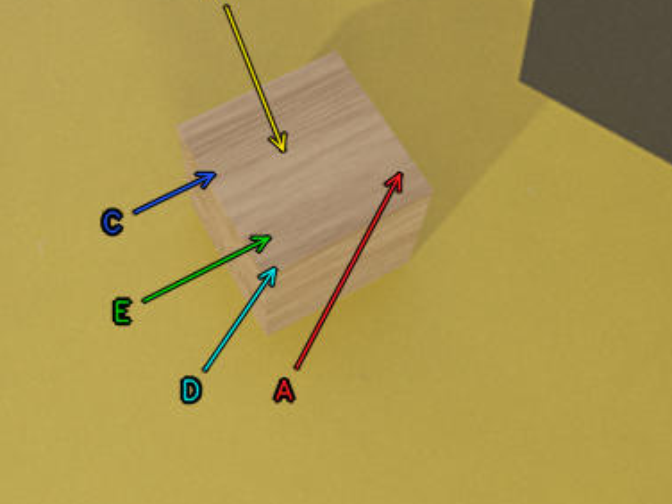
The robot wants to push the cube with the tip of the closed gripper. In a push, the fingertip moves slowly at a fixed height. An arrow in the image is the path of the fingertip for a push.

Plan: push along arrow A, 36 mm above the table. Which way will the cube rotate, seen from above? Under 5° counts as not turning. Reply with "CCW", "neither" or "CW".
CCW

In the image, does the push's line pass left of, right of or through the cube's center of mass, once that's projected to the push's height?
Right of it

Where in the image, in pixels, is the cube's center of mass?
[300, 198]

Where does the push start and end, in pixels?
From [296, 367] to [399, 174]
